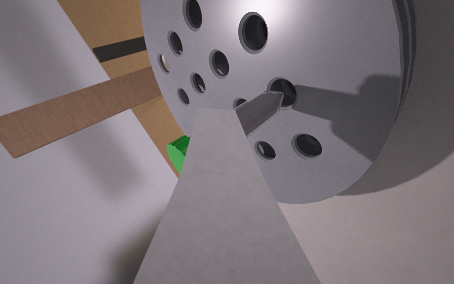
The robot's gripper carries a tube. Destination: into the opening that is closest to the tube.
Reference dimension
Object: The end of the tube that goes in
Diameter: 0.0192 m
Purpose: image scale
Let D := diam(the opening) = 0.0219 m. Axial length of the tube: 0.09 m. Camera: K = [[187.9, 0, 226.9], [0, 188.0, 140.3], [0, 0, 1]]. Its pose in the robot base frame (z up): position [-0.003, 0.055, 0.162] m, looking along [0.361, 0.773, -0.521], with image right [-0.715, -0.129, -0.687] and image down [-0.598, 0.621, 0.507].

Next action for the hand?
It's lined up and straight, so push it straight in.

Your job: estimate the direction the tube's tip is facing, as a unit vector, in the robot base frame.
[0.00, 0.00, -1.00]

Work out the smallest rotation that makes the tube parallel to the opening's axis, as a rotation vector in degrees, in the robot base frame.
[0, 0, 0]

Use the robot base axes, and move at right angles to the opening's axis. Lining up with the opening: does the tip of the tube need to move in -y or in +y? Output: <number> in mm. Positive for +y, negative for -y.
-0.1

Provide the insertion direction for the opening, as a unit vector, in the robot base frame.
[0.00, 0.00, -1.00]

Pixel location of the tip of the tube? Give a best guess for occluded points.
(281, 94)

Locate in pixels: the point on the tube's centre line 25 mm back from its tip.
(260, 109)

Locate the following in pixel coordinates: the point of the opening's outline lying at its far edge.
(271, 101)

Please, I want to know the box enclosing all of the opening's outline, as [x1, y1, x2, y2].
[268, 79, 295, 108]

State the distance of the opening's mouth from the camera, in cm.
14.7 cm

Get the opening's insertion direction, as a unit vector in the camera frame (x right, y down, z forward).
[0.69, -0.51, 0.52]

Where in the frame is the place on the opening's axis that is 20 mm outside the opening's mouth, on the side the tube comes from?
(265, 105)

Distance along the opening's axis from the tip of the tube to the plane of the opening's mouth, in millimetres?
0.2 mm

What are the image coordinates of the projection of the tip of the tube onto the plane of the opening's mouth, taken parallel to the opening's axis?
(281, 94)
